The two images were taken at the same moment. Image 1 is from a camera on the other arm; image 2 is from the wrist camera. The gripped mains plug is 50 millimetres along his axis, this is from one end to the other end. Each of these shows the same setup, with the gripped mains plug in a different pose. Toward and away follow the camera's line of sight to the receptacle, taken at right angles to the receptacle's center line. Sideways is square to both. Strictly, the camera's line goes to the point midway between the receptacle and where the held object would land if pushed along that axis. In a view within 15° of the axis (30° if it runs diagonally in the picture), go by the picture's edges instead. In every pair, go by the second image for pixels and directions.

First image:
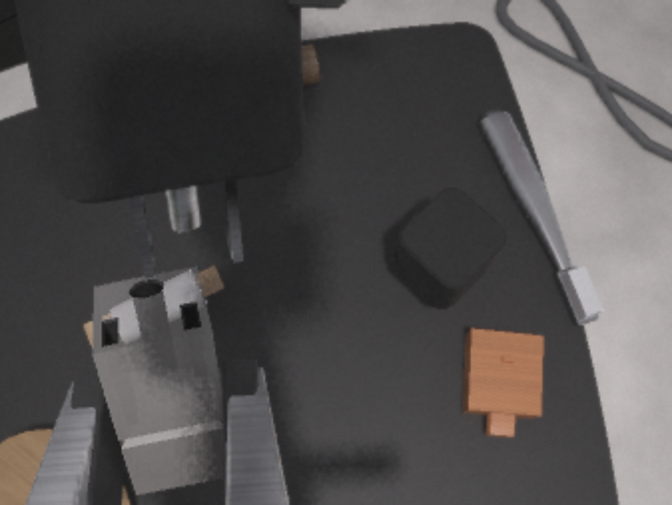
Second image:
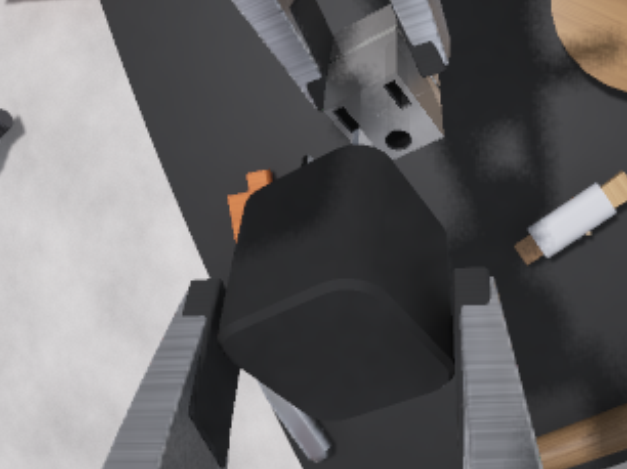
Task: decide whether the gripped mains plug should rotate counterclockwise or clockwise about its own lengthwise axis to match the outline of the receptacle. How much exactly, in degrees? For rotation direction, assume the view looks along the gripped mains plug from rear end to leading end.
1 degree counterclockwise
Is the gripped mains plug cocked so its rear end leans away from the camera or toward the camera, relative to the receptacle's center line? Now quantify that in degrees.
2 degrees toward
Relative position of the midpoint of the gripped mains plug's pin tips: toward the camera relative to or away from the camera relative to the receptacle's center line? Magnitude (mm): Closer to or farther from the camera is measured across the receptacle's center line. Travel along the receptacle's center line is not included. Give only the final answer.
4.7 mm away
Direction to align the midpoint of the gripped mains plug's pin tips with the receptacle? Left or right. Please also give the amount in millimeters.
6.6 mm right

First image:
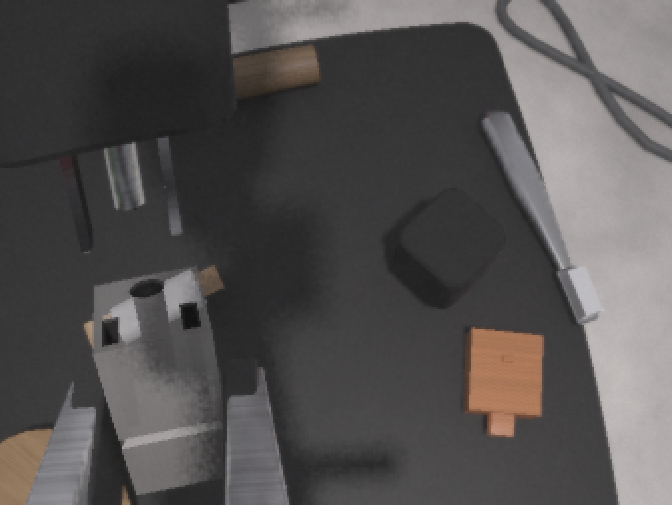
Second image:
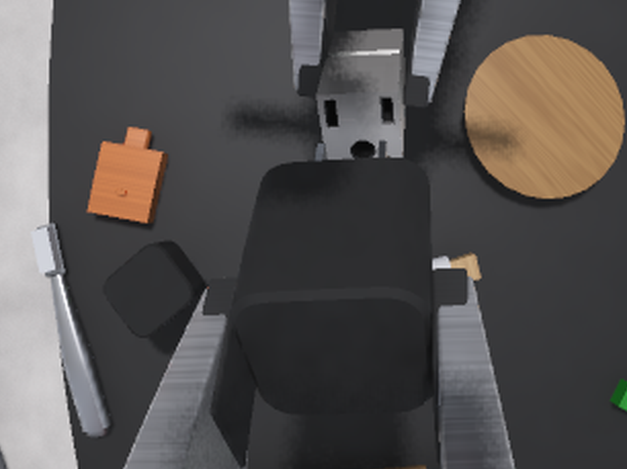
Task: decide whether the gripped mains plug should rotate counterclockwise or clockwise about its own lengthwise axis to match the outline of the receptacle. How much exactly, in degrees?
0 degrees
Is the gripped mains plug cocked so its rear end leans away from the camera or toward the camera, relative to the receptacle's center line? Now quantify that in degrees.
0 degrees
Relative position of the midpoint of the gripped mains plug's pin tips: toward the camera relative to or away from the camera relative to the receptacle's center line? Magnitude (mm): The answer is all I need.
0.0 mm
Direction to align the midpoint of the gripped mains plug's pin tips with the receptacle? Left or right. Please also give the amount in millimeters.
0.0 mm

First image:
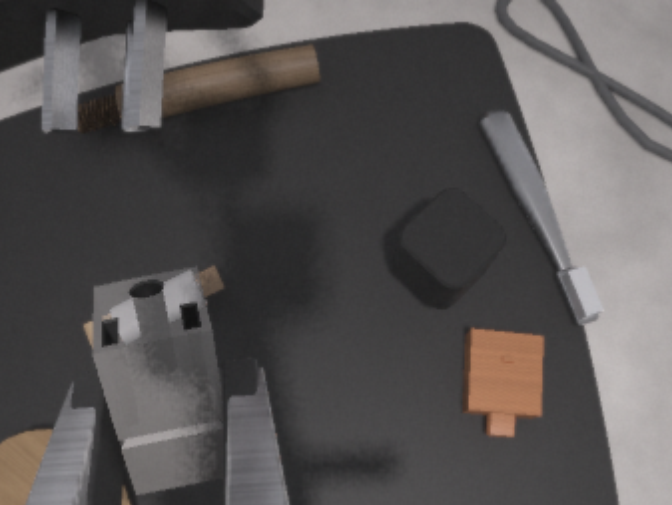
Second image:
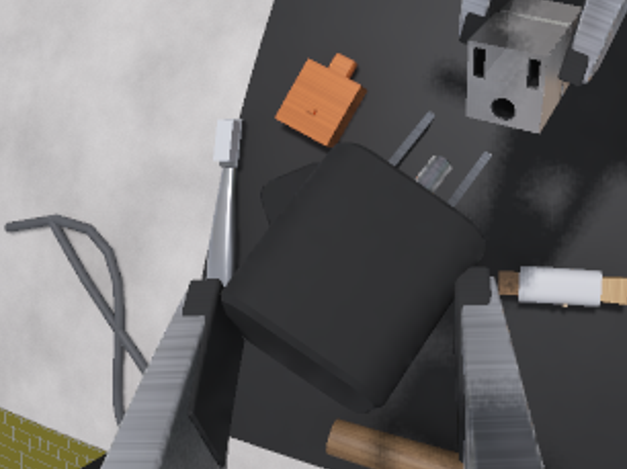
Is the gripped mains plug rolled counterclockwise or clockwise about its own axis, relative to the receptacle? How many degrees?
26 degrees clockwise
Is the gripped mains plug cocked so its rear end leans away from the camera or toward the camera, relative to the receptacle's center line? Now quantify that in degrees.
21 degrees away
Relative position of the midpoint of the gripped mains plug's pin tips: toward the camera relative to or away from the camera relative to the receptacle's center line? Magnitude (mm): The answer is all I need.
1.1 mm toward
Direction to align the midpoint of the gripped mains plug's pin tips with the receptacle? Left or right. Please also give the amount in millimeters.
1.4 mm right
